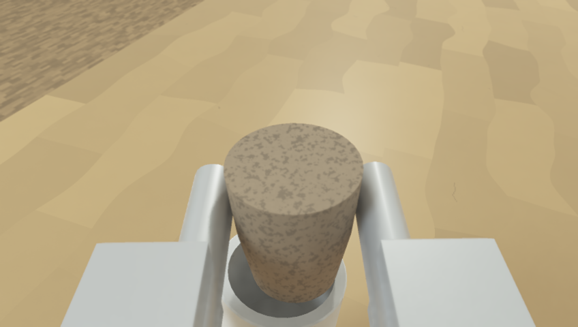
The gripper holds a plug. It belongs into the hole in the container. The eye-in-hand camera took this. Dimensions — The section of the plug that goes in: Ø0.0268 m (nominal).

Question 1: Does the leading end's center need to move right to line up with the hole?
No
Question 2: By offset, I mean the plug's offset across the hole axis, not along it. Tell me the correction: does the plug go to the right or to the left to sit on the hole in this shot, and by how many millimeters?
To the left, 3 millimeters
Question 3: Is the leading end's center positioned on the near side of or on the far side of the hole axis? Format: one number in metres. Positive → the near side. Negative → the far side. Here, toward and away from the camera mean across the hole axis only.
-0.001
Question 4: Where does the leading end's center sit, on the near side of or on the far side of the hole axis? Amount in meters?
Far side, 0.001 m
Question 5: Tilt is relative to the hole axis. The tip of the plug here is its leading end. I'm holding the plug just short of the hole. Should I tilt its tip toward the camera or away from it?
Toward the camera.
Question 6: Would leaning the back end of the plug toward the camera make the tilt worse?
Yes
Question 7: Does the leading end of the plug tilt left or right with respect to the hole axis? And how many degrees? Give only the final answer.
Right, 5°
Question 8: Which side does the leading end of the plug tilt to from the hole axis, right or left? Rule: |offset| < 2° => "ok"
Right
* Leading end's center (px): [294, 264]
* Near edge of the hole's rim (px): [275, 317]
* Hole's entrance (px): [281, 268]
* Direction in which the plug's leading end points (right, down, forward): [0.02, 0.76, 0.65]
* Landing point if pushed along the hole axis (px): [294, 267]
